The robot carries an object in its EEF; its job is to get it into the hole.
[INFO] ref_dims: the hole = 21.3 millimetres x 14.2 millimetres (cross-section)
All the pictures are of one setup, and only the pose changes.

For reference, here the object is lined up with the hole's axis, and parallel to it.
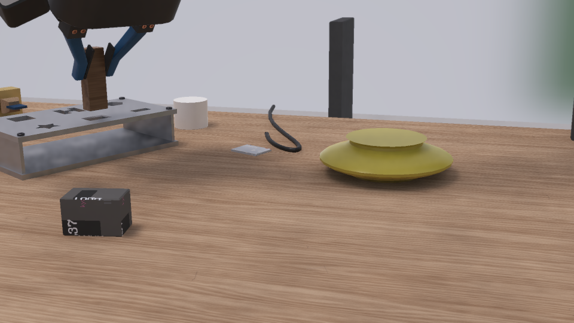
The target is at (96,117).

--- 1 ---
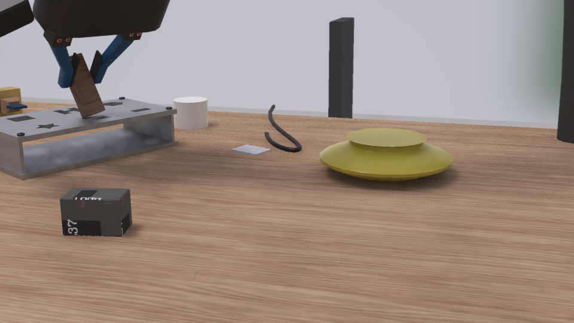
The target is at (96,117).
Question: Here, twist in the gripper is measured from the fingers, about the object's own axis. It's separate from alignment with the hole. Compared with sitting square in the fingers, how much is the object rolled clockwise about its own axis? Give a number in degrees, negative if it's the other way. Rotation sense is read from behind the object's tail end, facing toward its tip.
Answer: 1.6

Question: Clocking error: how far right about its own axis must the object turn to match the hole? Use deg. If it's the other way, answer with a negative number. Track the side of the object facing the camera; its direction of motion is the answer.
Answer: 0.0
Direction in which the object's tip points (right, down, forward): [0.36, 0.92, 0.13]

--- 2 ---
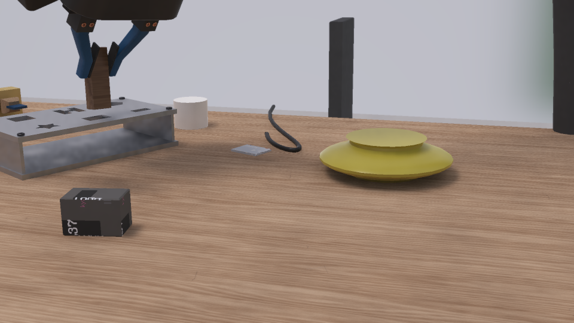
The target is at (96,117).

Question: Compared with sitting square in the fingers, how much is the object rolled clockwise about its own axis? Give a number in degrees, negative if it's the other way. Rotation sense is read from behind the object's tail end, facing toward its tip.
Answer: 2.1

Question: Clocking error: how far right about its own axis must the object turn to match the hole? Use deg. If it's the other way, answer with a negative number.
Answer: -2.6
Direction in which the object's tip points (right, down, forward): [0.03, 0.98, 0.17]

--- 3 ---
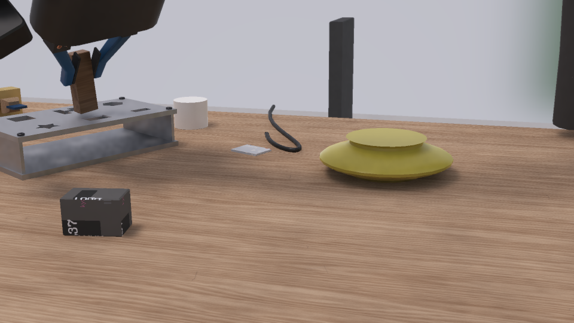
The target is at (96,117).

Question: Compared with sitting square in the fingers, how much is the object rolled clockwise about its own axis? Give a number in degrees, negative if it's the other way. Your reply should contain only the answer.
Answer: 0.0

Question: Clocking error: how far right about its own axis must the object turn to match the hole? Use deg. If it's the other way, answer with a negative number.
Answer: 0.0
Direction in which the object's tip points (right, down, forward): [0.03, 0.92, 0.40]

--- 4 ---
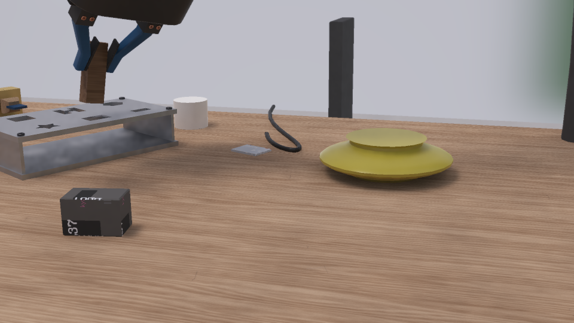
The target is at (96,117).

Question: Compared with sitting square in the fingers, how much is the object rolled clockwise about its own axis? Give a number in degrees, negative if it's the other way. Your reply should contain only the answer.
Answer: 0.0

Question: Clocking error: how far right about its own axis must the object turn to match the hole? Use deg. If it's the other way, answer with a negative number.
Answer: 0.0
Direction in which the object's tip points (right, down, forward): [-0.11, 0.98, 0.15]
